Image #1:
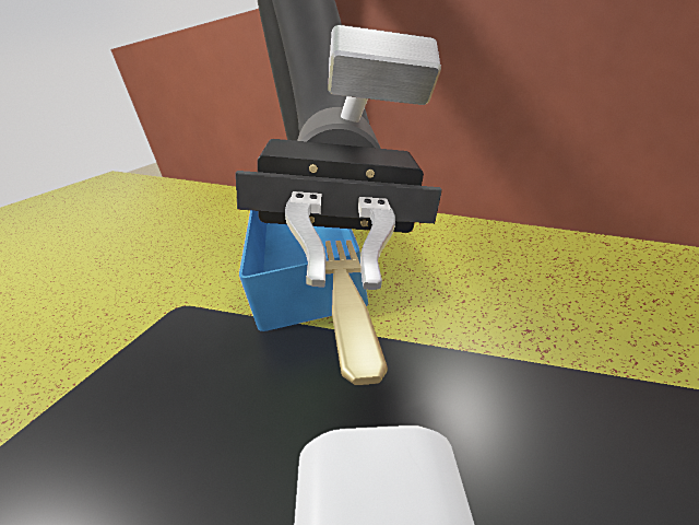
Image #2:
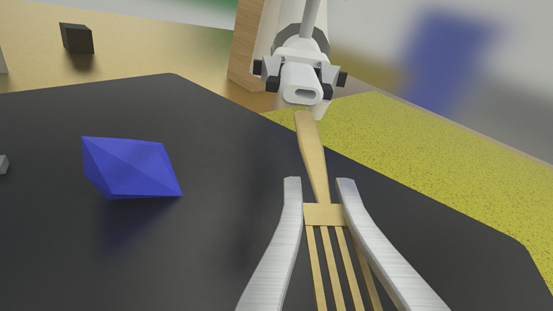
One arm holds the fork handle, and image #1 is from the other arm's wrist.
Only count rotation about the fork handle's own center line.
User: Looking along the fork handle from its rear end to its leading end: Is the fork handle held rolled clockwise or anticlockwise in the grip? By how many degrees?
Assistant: clockwise, 5 degrees
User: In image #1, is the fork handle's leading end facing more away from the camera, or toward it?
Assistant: toward
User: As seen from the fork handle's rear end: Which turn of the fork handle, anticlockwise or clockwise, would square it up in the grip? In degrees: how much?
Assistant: anticlockwise, 5 degrees
